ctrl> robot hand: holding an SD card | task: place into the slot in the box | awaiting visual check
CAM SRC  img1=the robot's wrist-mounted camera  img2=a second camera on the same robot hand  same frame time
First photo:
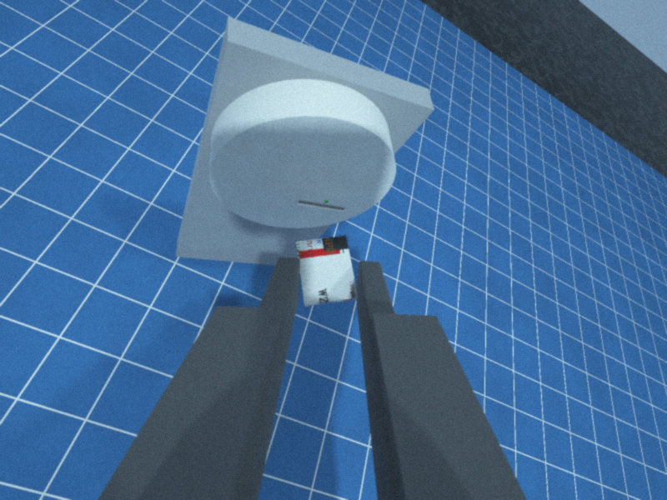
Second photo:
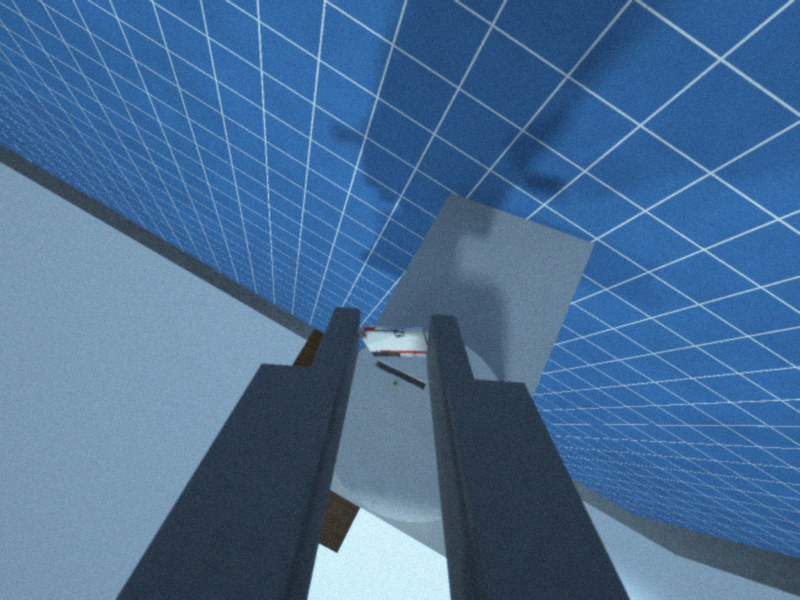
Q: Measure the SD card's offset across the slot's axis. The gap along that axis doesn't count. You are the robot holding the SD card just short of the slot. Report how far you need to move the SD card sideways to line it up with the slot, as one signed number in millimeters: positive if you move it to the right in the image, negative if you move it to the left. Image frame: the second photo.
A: -3.2 mm
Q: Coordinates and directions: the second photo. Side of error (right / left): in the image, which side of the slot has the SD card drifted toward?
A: Right
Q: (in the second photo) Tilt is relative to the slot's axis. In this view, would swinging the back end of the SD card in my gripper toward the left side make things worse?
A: Yes
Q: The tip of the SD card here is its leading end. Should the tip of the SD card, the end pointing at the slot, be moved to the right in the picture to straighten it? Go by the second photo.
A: No
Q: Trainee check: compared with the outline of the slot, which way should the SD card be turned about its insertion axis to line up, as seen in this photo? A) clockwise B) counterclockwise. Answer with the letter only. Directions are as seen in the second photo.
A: A
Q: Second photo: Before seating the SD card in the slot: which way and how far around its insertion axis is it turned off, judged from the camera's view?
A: counterclockwise 24°
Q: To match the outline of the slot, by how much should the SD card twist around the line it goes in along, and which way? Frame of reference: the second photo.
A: Clockwise, 24°.
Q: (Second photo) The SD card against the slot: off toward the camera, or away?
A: away
